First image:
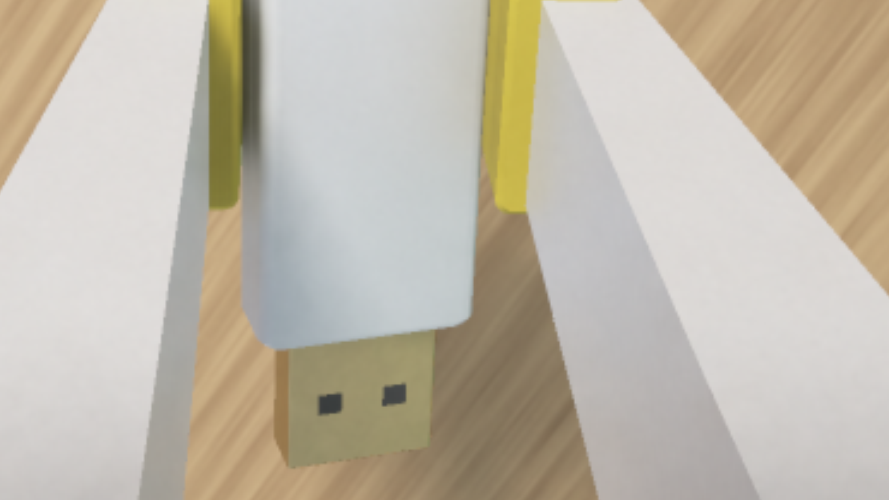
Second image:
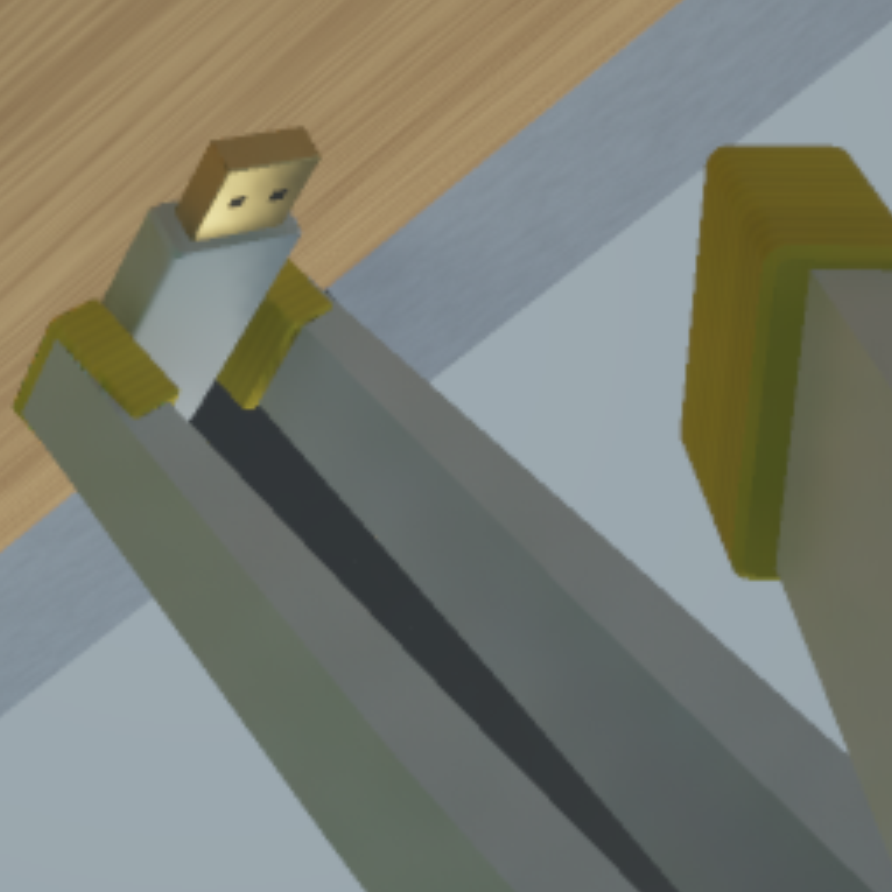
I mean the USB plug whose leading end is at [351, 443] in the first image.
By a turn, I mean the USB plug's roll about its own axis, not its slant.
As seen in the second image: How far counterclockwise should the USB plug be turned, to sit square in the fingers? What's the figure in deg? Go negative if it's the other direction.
15

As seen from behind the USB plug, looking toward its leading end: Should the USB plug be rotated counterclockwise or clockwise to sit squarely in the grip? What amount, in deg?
15 degrees clockwise

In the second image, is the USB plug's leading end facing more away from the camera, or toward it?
toward
